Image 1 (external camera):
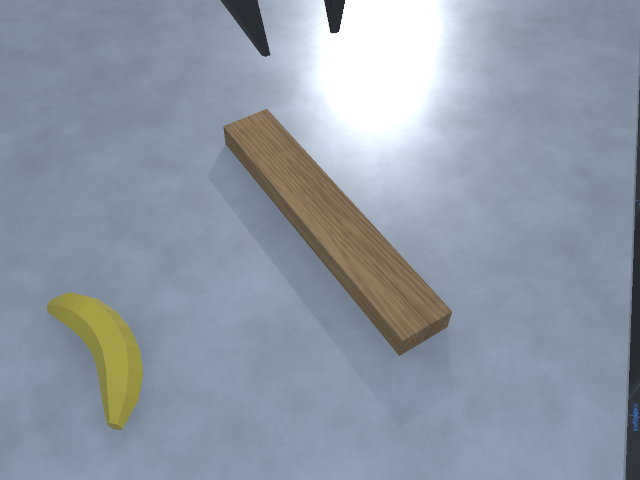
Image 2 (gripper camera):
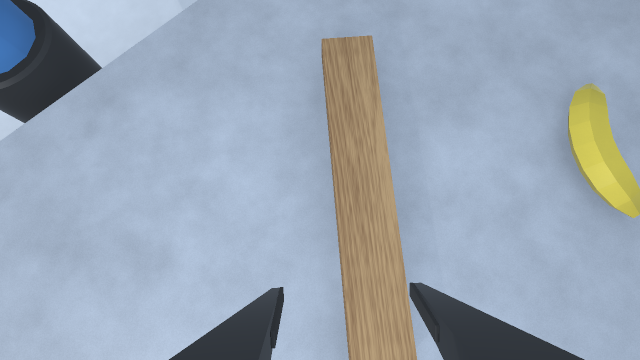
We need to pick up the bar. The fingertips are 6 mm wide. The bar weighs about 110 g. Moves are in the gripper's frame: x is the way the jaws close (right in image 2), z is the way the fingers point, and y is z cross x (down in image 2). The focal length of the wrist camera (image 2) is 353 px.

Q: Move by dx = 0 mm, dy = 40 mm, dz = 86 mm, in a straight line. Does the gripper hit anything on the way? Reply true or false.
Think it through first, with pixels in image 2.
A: Path of the gripper's tip: (346, 291) to (337, 288)
Height above the table: 109 mm to 14 mm
After 89 mm, a finger hits the bar at (377, 290).
Answer: true

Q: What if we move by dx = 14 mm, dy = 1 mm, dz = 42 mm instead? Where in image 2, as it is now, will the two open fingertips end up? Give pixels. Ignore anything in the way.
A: (318, 256) and (415, 252)

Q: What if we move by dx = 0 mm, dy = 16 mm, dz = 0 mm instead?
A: (285, 330) and (409, 326)

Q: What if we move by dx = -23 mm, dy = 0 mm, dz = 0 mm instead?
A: (226, 295) and (352, 290)

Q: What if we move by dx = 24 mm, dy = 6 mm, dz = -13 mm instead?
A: (345, 321) and (481, 316)

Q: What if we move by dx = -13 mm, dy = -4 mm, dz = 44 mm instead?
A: (265, 248) and (362, 245)

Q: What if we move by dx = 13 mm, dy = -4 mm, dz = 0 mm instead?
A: (314, 283) and (440, 279)
